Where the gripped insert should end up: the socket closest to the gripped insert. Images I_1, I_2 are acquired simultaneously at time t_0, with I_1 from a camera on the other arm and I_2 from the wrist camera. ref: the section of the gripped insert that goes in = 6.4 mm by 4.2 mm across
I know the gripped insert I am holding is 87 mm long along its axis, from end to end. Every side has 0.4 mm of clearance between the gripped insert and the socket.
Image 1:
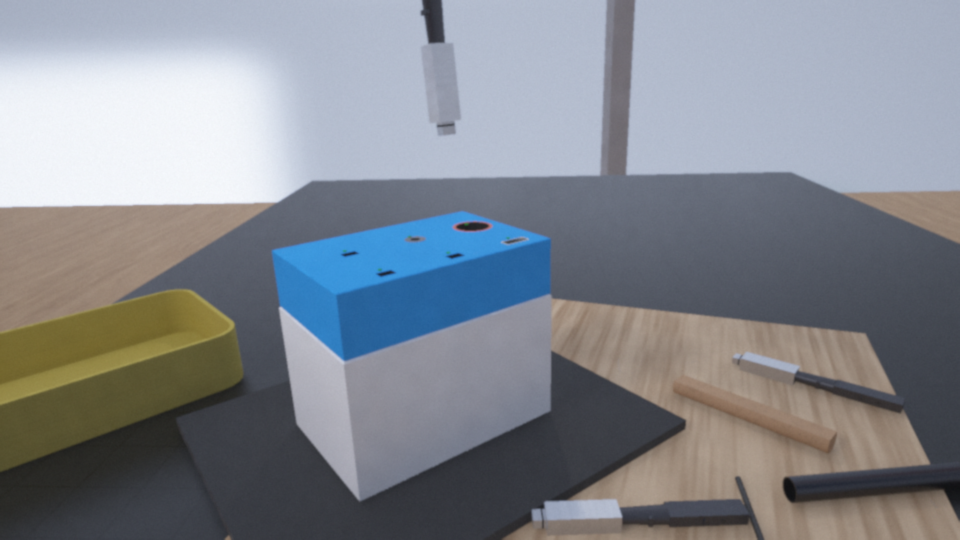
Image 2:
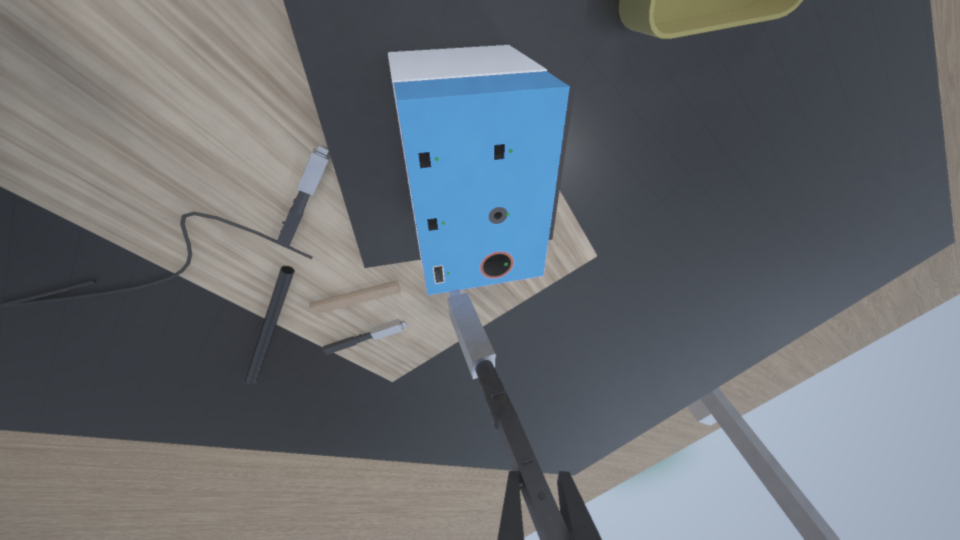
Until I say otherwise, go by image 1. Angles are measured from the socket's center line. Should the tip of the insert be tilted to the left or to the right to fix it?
The tip should be tilted to the left.

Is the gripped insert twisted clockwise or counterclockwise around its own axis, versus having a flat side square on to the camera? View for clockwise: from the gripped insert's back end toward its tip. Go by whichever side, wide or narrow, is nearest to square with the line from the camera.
Counterclockwise

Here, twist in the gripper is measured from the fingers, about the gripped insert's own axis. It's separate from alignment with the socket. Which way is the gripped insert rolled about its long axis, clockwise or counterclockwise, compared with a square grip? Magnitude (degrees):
Clockwise, 1°

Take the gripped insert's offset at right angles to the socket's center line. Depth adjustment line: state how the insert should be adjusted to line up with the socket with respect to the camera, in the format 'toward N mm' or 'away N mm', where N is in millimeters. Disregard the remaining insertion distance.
toward 2.0 mm

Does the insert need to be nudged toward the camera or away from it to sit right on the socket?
Toward it

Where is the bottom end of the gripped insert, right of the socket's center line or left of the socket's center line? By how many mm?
Left, 1.1 mm

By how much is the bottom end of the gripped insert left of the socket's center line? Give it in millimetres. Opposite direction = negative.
1.1

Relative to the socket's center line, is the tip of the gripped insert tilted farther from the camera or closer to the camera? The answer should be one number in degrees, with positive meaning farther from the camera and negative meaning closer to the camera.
-5

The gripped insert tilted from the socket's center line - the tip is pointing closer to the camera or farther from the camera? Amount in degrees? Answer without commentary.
Closer, 5°
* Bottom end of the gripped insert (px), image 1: (446, 135)
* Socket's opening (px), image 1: (455, 255)
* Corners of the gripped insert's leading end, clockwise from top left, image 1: (437, 136), (450, 134), (456, 134), (443, 135)
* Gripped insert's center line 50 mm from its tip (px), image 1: (432, 5)
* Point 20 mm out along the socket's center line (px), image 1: (453, 211)
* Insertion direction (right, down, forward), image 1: [0.03, 0.94, 0.33]
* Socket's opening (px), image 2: (432, 224)
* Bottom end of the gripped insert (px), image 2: (454, 295)
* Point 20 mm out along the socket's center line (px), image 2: (437, 248)
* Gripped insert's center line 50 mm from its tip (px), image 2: (500, 405)
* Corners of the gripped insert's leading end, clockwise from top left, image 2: (448, 290), (458, 288), (459, 299), (449, 302)
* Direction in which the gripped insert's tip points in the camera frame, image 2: [-0.33, -0.62, 0.72]
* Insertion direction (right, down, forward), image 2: [-0.22, -0.64, 0.73]
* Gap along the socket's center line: 52.1 mm
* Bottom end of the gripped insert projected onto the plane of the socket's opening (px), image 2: (437, 224)
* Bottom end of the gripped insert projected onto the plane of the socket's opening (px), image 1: (452, 254)

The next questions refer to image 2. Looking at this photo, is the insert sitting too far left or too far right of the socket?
It's sitting too far right.

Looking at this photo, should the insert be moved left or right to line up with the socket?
It should be moved left.
